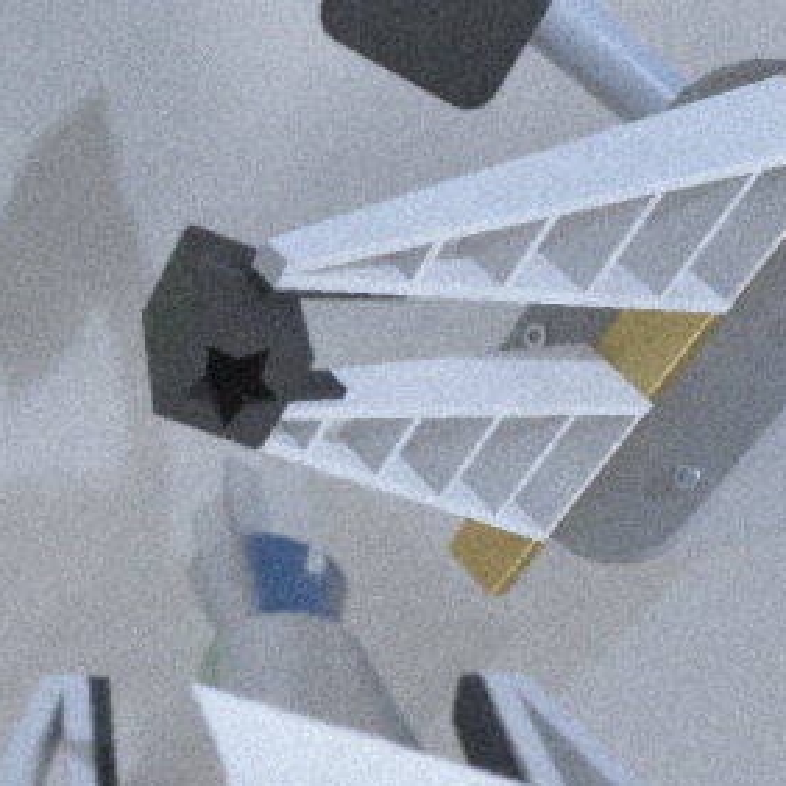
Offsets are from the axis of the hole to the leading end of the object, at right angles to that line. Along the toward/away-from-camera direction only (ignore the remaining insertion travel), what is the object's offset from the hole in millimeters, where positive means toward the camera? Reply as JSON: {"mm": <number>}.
{"mm": 19}
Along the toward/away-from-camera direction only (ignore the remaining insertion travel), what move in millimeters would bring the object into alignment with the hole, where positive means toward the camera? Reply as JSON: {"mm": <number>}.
{"mm": -19}
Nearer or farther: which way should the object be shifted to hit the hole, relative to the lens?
Farther
